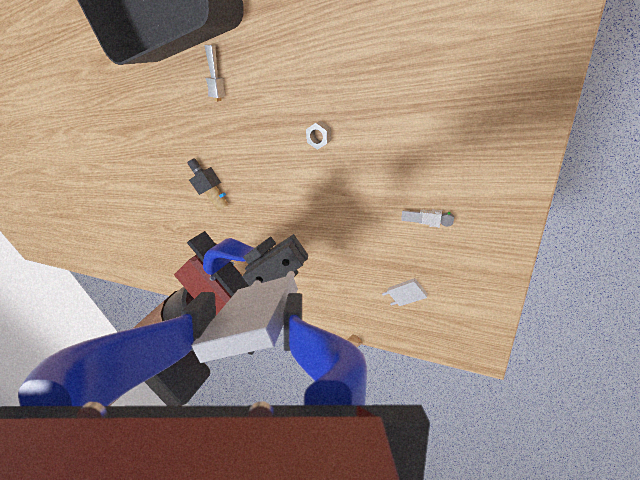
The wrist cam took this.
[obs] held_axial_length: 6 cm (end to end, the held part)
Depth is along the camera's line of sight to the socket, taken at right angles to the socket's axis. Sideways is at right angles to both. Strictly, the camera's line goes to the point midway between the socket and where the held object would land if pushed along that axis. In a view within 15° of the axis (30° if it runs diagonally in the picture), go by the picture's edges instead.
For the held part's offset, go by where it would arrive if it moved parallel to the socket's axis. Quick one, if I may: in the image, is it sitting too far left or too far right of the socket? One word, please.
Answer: right
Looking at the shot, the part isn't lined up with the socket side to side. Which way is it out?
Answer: Right
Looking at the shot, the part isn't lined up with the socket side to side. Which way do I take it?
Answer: Left
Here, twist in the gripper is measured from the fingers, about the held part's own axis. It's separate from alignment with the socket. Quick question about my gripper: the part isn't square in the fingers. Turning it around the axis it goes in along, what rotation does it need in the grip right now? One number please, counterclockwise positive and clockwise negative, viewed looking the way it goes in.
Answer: -20.0°
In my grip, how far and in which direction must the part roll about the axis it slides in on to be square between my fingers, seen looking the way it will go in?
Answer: 20.0° clockwise
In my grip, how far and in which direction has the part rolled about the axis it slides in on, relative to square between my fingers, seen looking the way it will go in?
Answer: 20.0° counterclockwise
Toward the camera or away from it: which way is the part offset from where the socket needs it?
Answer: Toward
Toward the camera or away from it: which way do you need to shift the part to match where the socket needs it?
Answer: Away
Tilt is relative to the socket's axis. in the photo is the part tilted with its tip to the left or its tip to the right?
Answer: right
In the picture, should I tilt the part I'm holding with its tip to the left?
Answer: Yes
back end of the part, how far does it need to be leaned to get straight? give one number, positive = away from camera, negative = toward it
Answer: -6.3°
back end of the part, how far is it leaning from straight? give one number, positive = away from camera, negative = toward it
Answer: +6.3°
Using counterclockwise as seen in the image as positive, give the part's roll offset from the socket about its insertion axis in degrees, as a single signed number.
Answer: -15.4
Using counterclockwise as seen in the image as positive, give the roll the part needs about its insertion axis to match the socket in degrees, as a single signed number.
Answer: 15.4
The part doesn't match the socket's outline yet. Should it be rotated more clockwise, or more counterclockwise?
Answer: It should be rotated more counterclockwise.
